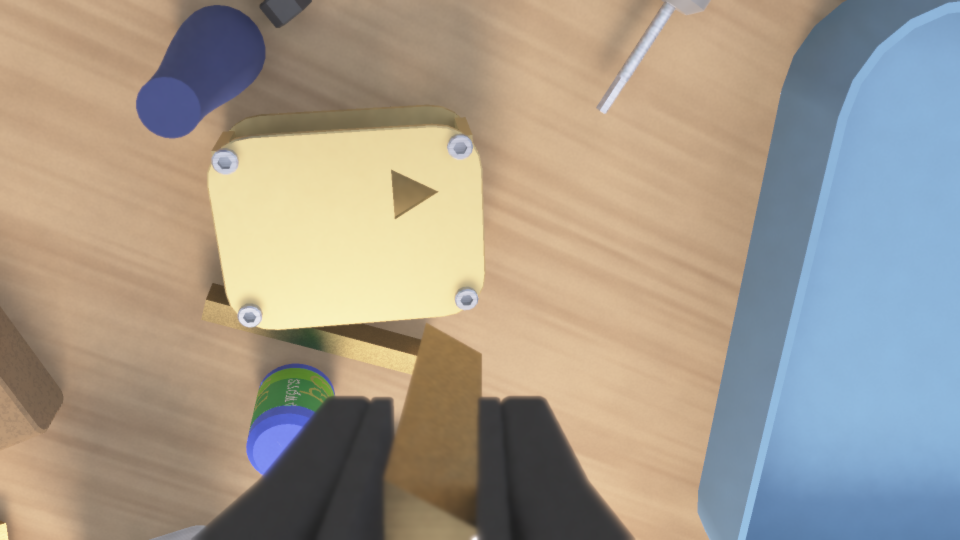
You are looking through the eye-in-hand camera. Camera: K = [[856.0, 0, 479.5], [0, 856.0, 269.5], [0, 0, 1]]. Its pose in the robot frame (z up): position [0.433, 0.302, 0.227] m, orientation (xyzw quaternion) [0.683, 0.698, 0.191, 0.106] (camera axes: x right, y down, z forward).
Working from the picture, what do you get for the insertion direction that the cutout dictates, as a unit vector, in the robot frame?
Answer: [0.00, 0.00, -1.00]
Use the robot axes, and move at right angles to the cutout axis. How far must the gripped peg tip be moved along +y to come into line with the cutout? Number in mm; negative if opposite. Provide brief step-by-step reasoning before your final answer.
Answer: Move right ≈ -3.1 mm, along [-0.14, 0.99, 0.00]
Move farther from the camera ≈ -1.9 mm, along [0.99, 0.14, 0.00]
y: -3.1 × 0.99 + -1.9 × 0.14 = -3.3 mm
Final answer: -3.3
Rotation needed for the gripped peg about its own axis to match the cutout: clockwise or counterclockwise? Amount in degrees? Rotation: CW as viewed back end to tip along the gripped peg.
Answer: Counterclockwise, 3°
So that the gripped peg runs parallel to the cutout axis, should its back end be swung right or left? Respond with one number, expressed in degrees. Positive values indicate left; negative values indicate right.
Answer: -5
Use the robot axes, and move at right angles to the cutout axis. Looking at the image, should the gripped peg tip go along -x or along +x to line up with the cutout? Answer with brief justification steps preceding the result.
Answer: Move right ≈ -3.1 mm, along [-0.14, 0.99, 0.00]
Move farther from the camera ≈ -1.9 mm, along [0.99, 0.14, 0.00]
x: -3.1 × -0.14 + -1.9 × 0.99 = -1.4 mm
Final answer: -x
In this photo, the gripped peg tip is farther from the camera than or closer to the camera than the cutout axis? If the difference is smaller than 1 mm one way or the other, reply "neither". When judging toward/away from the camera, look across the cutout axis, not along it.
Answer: Farther
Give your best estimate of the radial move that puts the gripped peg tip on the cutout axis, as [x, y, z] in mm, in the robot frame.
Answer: [-1.4, -3.4, 0.0]
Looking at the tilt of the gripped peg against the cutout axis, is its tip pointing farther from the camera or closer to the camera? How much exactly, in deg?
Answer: Farther, 15°
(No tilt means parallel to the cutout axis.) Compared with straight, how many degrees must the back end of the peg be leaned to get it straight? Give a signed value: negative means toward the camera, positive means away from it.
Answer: +15°
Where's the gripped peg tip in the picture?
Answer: (444, 353)
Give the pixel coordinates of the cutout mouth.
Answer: (408, 193)
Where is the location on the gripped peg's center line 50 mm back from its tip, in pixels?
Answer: (426, 472)
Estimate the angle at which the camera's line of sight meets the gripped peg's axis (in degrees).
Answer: 16°
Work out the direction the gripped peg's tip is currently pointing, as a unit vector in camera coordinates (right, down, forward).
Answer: [0.00, -0.17, 0.99]
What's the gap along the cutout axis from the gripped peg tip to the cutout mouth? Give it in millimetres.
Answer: 78.2 mm
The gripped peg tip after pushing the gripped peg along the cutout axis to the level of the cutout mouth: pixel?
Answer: (421, 199)
